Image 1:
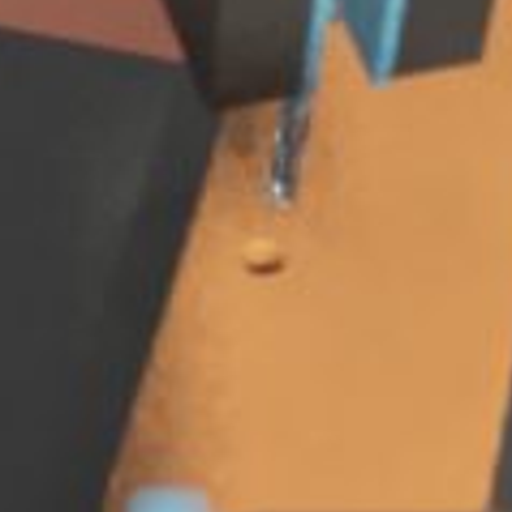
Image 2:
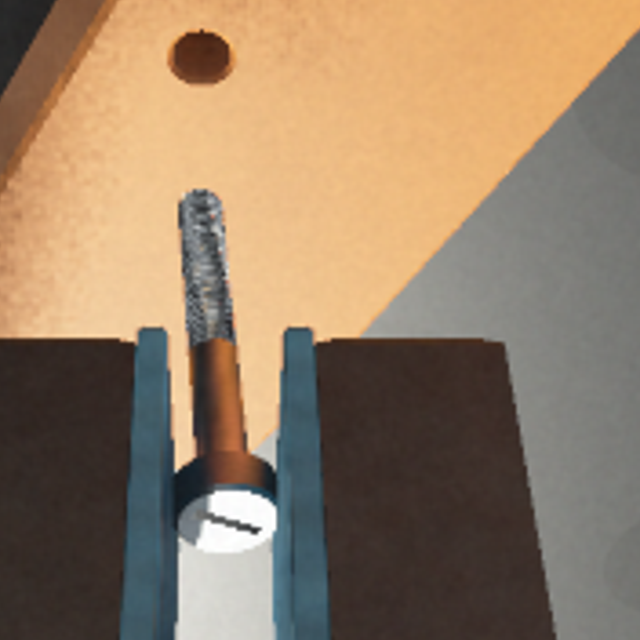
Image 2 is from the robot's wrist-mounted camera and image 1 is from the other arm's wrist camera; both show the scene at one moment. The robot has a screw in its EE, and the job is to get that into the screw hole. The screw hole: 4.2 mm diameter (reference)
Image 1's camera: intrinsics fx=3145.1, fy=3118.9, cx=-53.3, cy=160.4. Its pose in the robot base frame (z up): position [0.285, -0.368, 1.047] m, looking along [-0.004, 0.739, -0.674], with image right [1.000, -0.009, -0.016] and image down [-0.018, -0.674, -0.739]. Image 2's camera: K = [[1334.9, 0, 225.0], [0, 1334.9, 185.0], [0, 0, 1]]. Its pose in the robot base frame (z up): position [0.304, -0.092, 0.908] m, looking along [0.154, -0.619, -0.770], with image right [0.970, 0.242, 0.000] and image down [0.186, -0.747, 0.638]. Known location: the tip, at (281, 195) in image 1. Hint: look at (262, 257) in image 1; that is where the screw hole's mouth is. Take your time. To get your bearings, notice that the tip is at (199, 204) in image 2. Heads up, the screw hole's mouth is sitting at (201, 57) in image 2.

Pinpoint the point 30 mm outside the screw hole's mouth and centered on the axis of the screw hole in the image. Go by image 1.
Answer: (278, 27)

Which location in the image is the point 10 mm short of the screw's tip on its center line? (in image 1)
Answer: (294, 116)

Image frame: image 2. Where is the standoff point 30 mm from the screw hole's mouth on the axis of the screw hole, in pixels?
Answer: (193, 373)

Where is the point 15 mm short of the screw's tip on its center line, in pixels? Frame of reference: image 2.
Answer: (214, 373)

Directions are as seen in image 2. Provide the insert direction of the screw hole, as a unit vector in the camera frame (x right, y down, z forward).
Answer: [0.00, -0.64, 0.77]

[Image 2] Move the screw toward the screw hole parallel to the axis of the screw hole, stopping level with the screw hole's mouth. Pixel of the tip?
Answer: (202, 99)

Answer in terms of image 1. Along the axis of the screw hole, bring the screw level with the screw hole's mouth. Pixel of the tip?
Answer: (274, 282)

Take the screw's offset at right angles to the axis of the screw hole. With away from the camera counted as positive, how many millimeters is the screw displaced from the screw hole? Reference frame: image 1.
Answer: -3.4 mm

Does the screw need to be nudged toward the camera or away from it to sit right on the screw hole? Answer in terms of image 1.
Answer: Away from it

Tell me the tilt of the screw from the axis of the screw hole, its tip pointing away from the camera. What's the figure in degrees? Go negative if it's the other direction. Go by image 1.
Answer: -2

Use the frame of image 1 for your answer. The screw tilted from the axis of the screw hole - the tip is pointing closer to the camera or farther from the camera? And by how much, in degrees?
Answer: 2° closer

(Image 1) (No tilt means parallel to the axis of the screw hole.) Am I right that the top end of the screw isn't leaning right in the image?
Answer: No

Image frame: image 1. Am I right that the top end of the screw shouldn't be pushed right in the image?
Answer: Yes
